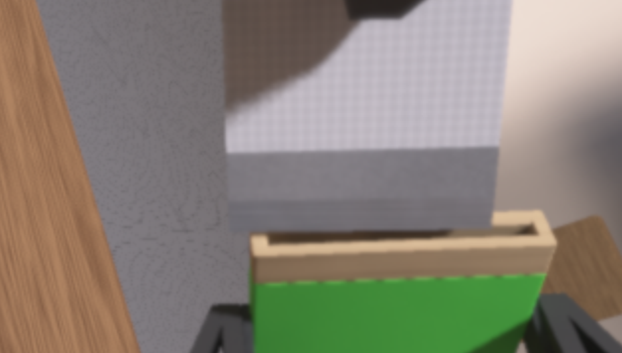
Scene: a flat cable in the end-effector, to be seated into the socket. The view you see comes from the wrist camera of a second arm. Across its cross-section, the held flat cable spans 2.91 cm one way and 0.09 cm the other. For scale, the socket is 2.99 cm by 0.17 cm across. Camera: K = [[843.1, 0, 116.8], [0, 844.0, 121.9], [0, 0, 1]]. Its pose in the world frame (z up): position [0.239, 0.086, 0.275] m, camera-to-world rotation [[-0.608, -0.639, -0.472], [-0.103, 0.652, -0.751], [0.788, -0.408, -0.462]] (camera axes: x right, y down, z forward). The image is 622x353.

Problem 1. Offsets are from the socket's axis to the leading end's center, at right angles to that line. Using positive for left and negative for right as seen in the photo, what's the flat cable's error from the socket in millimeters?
+4.5 mm

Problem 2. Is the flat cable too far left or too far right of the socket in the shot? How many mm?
Left, 4.5 mm

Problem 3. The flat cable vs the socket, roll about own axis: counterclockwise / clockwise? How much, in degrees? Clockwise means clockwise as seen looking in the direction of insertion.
3° clockwise

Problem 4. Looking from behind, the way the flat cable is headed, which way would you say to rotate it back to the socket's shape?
Counterclockwise.

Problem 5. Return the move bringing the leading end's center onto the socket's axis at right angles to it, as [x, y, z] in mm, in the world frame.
[-2.6, -0.5, 4.0]

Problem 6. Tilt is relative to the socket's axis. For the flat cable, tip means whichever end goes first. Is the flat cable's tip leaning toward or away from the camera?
It's leaning toward the camera.

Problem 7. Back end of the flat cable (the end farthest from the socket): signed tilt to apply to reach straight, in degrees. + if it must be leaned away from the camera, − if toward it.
-18°

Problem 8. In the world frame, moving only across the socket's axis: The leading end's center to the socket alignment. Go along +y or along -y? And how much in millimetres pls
0.5 mm -y

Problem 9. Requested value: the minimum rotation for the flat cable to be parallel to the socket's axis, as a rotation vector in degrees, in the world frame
[-10, -1, 16]

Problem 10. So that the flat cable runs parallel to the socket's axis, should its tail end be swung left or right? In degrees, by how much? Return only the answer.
6° right

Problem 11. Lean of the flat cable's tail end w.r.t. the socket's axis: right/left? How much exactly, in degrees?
6° left

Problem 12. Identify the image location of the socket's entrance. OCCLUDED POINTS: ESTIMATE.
(398, 233)

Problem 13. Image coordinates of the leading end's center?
(357, 228)

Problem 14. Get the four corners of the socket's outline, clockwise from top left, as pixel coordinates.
(266, 232), (530, 222), (536, 233), (267, 243)

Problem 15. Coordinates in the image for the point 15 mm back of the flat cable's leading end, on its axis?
(360, 105)

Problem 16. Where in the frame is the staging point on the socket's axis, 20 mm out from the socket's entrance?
(423, 97)

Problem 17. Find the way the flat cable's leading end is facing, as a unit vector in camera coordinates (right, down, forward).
[0.08, 0.93, 0.36]

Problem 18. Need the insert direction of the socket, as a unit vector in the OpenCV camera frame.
[0.09, 0.76, 0.65]

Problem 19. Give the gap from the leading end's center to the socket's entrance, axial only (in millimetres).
1.2

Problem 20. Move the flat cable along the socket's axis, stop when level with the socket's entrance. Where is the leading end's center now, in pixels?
(356, 235)

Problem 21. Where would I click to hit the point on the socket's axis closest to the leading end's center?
(399, 226)
